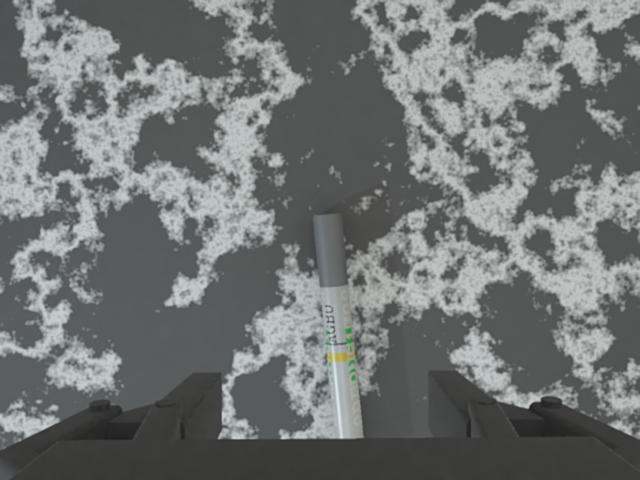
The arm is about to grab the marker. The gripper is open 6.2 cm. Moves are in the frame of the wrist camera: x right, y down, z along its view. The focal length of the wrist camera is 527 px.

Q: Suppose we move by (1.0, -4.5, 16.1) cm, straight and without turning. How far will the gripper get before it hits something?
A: About 15.3 cm

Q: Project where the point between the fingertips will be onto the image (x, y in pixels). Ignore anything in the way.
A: (339, 245)

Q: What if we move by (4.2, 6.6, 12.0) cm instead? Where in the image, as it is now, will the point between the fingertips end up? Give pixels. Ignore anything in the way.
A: (402, 456)

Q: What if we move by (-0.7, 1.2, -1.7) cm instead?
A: (301, 466)
